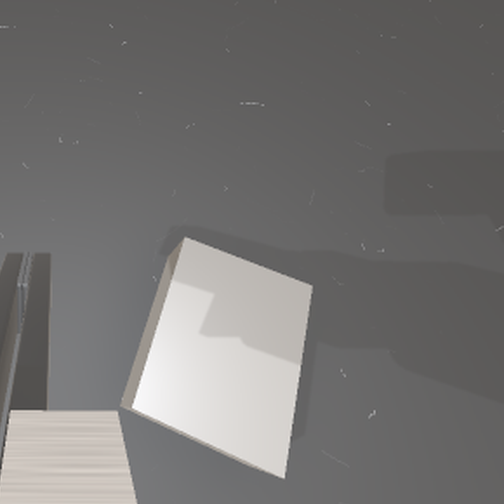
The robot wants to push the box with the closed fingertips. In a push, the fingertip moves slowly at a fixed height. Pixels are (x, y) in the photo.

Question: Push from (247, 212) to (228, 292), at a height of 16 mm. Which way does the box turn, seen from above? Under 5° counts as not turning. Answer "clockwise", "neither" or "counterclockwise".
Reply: neither
